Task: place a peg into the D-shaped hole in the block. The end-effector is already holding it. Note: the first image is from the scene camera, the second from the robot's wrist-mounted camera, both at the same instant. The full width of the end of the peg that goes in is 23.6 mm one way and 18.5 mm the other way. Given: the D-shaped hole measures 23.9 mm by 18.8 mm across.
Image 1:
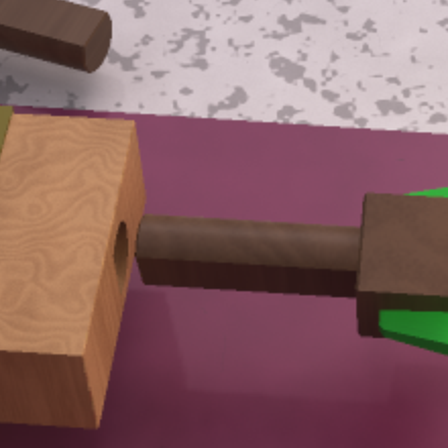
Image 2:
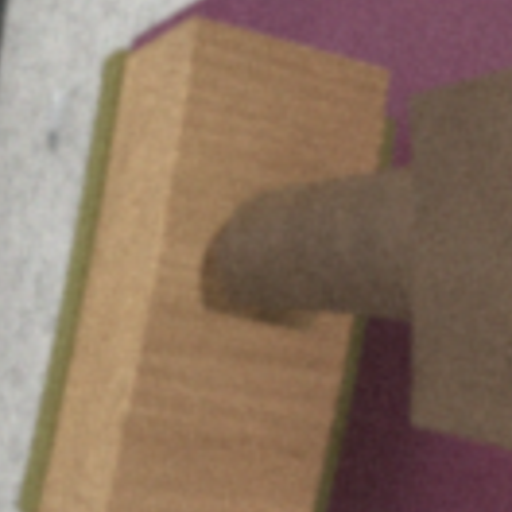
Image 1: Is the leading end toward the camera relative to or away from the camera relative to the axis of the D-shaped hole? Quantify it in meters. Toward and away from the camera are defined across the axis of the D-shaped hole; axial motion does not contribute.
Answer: 0.0020 m away

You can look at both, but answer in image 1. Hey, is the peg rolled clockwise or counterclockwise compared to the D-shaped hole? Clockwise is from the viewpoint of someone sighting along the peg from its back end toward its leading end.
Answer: counterclockwise

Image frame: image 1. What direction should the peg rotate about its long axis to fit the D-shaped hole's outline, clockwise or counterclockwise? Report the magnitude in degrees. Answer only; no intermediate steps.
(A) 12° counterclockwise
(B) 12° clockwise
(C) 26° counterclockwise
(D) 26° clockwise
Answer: B

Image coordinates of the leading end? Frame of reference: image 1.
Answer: [141, 251]

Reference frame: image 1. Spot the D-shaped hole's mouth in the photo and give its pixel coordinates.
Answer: [120, 259]

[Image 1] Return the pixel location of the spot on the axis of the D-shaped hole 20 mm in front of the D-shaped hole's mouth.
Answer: [184, 263]

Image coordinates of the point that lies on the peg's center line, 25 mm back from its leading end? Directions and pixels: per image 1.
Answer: [221, 256]

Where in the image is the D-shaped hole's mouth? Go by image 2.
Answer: [265, 280]

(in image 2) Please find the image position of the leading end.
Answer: [283, 260]

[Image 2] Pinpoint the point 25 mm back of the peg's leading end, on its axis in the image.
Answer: [354, 260]

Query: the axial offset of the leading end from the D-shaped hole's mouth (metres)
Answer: 0.0060

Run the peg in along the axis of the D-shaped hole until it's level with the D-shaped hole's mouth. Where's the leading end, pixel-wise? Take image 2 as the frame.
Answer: [268, 261]

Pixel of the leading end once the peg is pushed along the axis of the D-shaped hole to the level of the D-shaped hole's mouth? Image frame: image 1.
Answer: [122, 250]
